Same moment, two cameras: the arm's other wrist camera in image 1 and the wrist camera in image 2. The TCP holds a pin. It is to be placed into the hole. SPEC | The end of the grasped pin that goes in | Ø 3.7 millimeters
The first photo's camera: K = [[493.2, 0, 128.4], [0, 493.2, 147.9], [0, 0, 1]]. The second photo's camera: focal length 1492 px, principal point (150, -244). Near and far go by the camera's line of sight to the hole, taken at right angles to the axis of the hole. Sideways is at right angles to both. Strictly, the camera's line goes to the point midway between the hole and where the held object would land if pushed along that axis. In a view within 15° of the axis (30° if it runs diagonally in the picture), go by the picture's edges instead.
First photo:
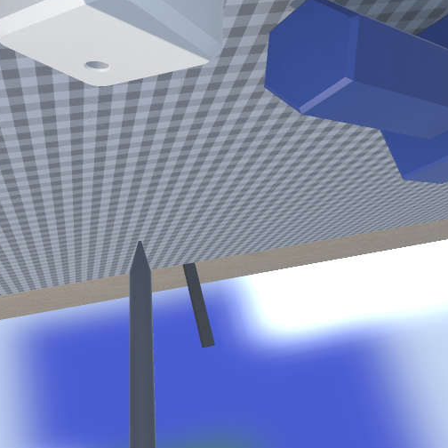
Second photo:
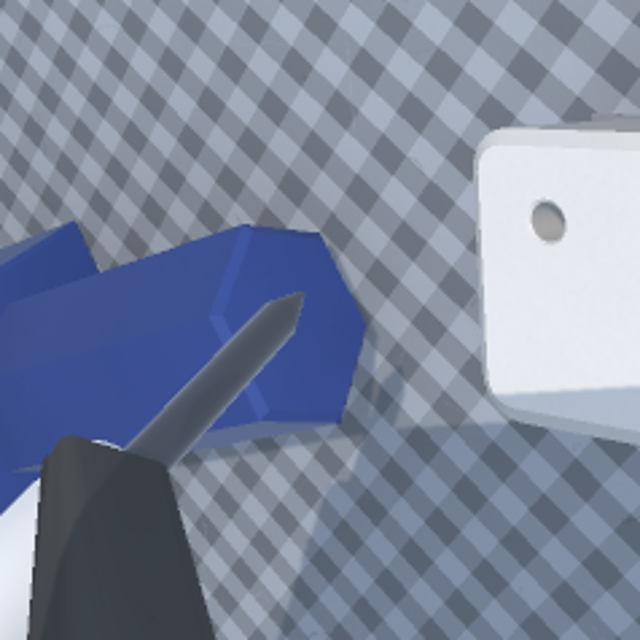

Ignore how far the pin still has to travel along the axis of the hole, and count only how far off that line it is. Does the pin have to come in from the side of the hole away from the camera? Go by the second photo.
Yes

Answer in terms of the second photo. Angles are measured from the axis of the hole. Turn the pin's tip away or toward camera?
toward

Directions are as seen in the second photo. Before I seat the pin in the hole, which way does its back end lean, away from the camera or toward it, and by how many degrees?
Toward the camera, by 10 degrees.

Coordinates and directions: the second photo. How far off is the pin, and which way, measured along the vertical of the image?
2.7 mm toward the bottom

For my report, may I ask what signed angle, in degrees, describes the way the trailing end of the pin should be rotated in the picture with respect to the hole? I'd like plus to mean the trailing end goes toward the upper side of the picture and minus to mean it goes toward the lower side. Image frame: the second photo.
+19°

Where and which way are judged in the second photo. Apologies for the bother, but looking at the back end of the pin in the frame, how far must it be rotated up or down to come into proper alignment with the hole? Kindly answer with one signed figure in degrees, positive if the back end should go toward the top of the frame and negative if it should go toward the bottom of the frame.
+19°
